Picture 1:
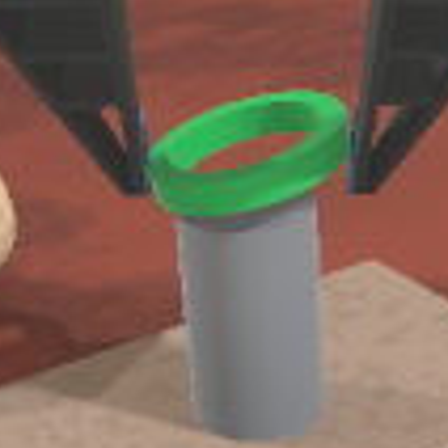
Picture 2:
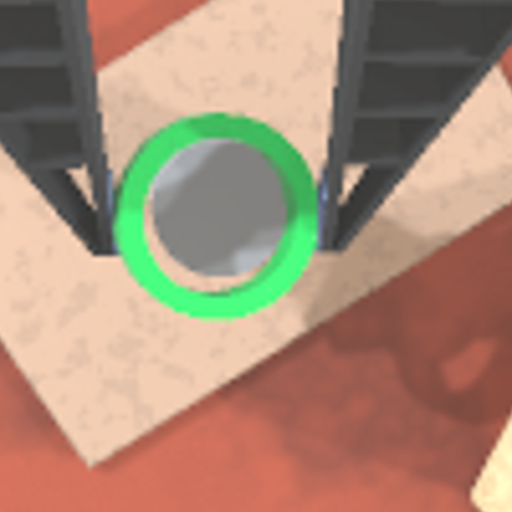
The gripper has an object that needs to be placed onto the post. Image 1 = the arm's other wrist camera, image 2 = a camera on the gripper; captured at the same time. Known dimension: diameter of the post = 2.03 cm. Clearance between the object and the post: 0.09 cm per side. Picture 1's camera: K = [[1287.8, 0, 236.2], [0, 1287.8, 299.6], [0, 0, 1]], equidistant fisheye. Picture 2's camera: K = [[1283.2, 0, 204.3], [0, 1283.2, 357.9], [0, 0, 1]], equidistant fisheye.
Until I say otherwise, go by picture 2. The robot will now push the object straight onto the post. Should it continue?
No. Tilt the object's back end 12 deg to the left and 2 deg toward the bottom of the picture, pivoting on its leading end. Shift the object 1.6 mm to the right. Then guide it straight on.
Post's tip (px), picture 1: (245, 203)
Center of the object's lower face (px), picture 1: (254, 166)
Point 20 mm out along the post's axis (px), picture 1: (236, 69)
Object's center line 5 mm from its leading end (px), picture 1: (244, 135)
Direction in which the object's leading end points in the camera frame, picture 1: [0.27, 0.84, 0.47]
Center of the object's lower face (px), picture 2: (212, 214)
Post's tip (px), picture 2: (221, 209)
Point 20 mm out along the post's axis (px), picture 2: (230, 227)
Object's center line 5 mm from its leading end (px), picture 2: (221, 217)
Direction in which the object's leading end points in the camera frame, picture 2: [-0.25, -0.19, 0.95]
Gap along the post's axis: 5.5 mm
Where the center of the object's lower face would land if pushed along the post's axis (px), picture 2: (210, 209)
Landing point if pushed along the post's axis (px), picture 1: (256, 202)
